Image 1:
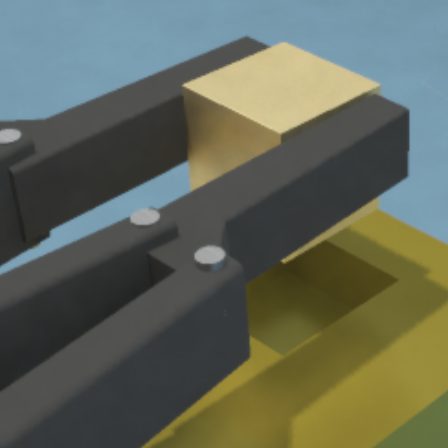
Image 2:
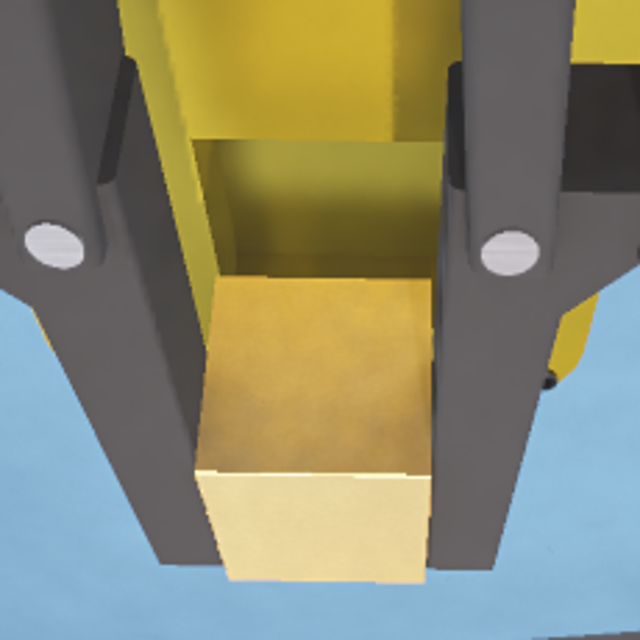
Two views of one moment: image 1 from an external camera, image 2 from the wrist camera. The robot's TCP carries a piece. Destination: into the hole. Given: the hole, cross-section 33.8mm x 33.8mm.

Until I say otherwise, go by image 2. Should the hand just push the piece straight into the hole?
Yes. It's lined up and straight, so guide it straight in.

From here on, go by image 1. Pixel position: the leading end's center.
[286, 210]

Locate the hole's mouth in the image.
[284, 282]

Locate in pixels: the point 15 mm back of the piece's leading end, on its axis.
[284, 144]

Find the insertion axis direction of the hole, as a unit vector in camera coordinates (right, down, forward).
[-0.05, 0.83, 0.55]

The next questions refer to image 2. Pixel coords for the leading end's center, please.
[329, 348]

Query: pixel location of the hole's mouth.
[334, 243]

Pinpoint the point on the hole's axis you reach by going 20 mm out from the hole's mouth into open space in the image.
[328, 360]

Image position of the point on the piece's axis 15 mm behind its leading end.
[325, 443]

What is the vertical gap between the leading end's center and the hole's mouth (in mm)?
17.2

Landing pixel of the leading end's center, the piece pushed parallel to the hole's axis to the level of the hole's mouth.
[334, 249]

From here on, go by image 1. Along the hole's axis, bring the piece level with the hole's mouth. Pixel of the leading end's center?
[288, 279]
